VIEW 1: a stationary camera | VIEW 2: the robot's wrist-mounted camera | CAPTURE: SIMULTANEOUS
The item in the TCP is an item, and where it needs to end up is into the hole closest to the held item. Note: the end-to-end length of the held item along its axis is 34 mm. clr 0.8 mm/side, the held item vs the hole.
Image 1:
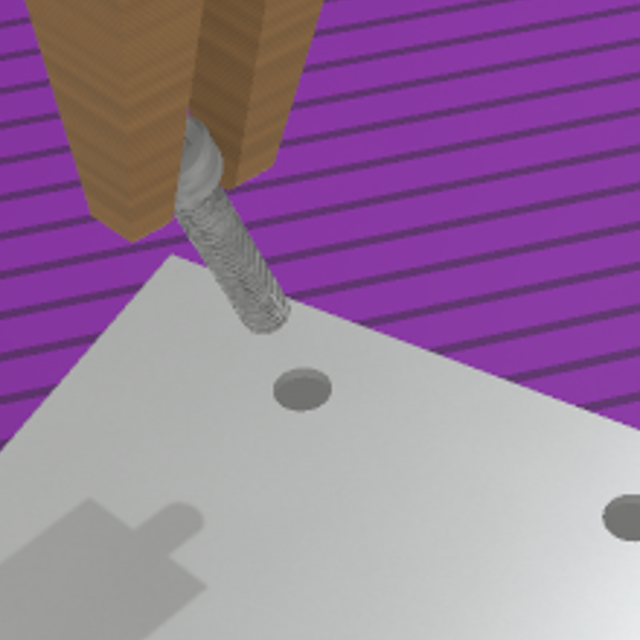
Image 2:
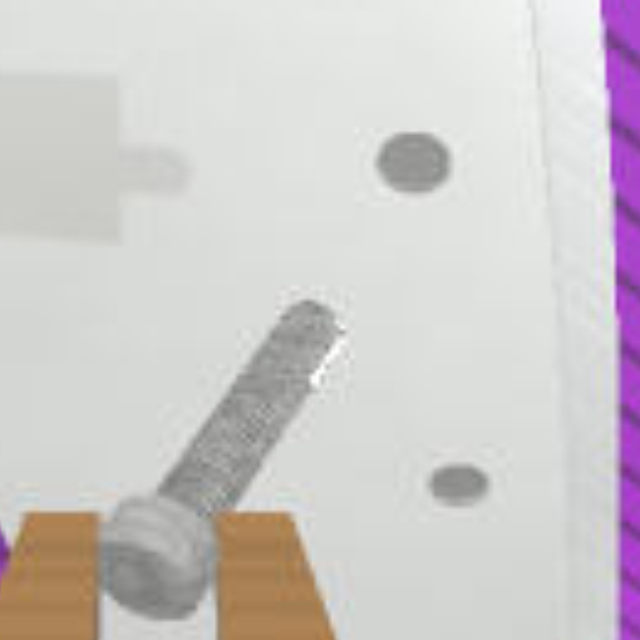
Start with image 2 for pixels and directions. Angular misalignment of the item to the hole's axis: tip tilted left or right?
right
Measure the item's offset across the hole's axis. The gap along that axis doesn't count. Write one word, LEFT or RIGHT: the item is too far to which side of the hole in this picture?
LEFT
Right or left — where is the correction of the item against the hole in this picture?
Right
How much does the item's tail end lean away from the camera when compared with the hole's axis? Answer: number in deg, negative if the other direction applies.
-1.4
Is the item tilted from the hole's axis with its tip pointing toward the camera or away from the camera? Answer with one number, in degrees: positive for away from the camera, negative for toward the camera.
1.4
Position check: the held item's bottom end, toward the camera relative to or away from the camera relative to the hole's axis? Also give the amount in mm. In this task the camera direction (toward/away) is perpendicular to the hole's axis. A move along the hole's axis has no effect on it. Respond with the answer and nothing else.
away, 4.1 mm
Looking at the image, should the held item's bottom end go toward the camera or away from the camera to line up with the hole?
toward
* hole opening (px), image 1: [302, 389]
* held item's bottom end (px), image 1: [267, 314]
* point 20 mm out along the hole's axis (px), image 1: [291, 276]
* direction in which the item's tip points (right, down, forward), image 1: [0.20, 0.42, 0.89]
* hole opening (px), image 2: [414, 163]
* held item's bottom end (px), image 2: [314, 326]
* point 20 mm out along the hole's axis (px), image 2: [413, 277]
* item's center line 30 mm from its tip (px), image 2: [165, 543]
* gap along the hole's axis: 23.0 mm
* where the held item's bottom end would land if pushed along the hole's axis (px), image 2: [328, 191]
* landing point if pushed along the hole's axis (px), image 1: [281, 443]
